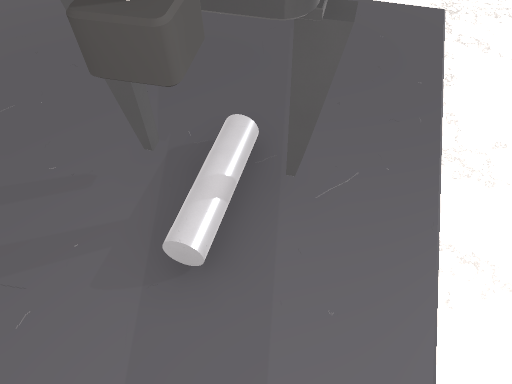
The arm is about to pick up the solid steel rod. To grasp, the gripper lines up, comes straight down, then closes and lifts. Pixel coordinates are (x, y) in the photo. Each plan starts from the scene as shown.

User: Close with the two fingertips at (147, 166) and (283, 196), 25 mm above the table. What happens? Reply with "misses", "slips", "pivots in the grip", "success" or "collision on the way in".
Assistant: slips

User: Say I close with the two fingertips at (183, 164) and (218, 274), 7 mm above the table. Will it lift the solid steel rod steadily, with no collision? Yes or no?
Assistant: No

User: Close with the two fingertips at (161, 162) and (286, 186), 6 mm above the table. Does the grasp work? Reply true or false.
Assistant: true

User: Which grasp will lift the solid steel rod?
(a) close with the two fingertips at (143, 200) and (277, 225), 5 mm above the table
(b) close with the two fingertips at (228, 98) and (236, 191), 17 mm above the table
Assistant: (a)

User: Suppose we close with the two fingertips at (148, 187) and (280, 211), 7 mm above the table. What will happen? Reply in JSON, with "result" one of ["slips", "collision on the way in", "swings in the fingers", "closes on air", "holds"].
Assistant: {"result": "holds"}
